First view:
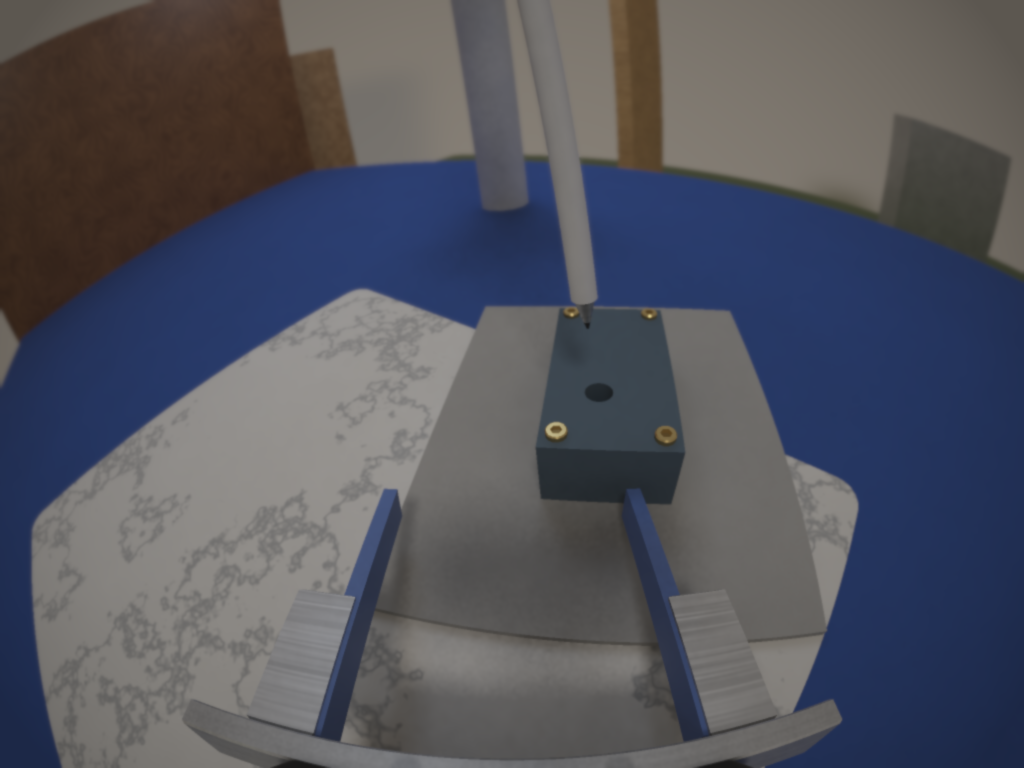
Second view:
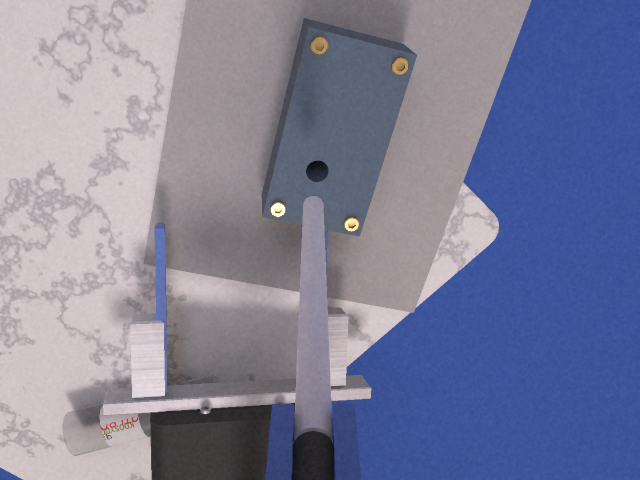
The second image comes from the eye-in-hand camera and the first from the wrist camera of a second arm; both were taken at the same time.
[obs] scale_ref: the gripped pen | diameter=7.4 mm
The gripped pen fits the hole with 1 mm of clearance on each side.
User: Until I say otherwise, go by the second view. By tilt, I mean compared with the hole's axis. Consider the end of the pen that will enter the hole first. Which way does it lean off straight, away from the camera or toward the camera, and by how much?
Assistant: Away from the camera, 3°

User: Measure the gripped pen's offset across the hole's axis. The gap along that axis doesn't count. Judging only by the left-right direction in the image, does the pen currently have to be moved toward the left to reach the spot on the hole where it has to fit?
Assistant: No

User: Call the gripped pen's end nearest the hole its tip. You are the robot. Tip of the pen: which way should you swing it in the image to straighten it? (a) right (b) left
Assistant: b

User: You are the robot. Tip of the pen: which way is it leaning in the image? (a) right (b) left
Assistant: a
